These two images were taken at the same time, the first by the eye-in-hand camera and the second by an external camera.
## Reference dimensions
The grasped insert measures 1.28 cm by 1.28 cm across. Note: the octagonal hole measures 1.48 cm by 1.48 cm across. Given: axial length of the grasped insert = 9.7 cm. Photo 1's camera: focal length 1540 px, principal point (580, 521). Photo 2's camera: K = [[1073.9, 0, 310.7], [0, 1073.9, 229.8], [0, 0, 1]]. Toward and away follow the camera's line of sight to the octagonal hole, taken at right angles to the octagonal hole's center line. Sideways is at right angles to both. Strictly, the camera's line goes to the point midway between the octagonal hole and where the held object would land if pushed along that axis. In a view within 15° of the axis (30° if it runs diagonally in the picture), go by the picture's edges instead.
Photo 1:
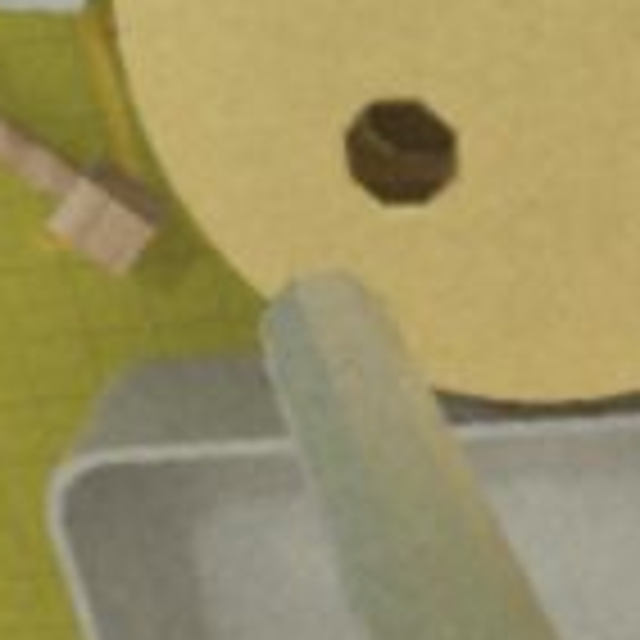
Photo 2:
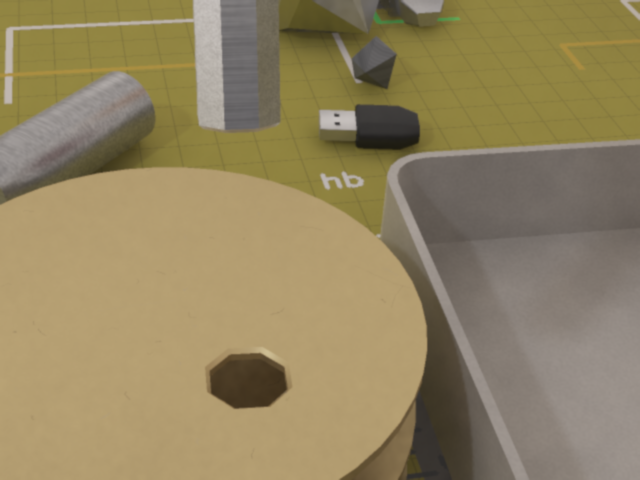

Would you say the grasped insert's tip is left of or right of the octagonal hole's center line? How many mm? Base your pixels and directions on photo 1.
2.2 mm left
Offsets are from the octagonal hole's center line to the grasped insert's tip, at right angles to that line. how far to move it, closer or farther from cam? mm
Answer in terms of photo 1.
farther, 2.0 mm
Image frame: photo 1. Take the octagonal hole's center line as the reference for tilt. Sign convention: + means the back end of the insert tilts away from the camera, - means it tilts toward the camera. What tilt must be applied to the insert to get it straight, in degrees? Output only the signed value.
+8
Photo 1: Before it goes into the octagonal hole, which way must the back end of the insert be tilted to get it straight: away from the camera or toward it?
The back end must be tilted 8° away from the camera.
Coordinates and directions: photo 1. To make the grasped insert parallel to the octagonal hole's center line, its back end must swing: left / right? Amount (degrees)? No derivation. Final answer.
17 degrees left
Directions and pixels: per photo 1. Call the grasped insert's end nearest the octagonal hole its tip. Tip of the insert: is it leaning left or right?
Left.
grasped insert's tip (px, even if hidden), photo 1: (323, 328)
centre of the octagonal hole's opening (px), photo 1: (399, 157)
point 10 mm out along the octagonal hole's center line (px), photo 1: (391, 184)
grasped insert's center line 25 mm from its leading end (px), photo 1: (369, 438)
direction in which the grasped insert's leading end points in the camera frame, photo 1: [-0.30, -0.50, 0.81]
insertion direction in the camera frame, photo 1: [0.01, -0.55, 0.84]
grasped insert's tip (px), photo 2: (238, 124)
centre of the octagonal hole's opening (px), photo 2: (248, 376)
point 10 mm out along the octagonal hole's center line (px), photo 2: (249, 338)
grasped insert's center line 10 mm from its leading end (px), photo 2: (237, 61)
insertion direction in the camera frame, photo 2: [-0.05, 0.80, 0.60]
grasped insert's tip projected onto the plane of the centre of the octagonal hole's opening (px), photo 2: (235, 382)
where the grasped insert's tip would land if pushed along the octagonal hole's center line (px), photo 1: (388, 138)
